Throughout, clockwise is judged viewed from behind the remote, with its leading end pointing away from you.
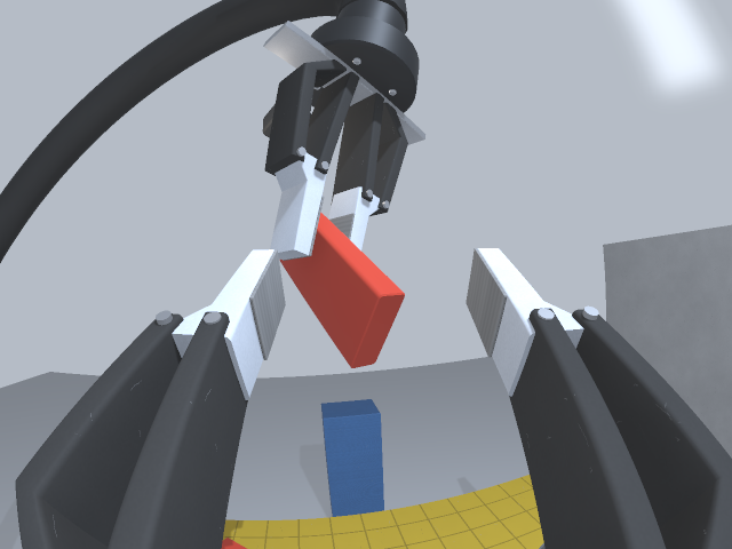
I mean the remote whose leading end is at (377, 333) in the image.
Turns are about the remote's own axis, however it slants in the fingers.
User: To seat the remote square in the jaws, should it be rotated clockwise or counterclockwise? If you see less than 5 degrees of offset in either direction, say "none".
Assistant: counterclockwise

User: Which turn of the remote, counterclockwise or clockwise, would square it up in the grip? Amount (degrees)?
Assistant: counterclockwise, 20 degrees
